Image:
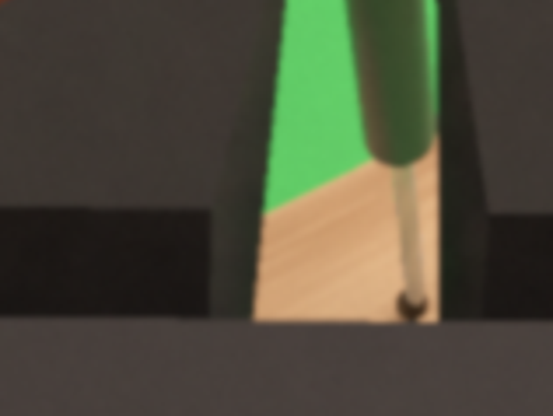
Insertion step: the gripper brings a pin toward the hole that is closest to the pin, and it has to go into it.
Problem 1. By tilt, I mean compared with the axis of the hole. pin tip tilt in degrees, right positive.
3.4
